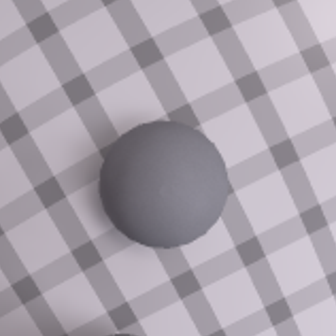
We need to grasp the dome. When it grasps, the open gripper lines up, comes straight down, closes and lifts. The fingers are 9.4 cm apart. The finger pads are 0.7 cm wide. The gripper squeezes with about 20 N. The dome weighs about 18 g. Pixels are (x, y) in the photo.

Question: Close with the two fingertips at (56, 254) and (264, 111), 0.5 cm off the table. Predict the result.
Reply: It's held firmly, and lifts cleanly.
